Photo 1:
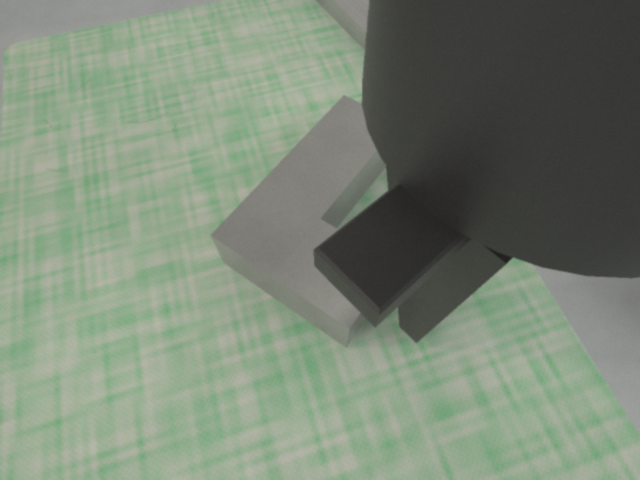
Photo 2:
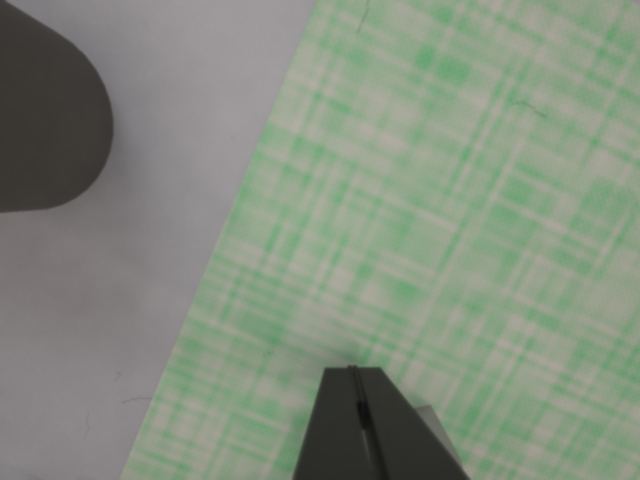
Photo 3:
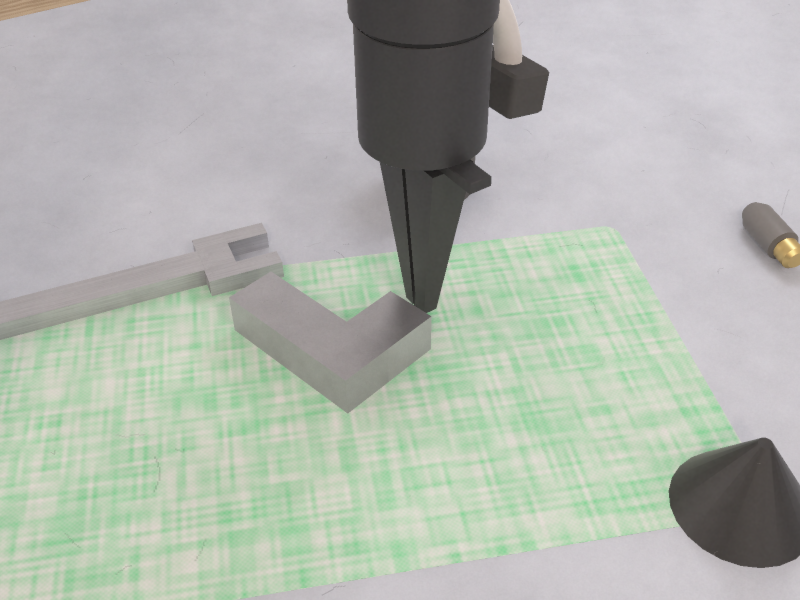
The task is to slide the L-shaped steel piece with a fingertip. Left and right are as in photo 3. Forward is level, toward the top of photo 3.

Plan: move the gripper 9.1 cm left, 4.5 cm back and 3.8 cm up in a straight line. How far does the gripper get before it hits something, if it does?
About 1.3 cm
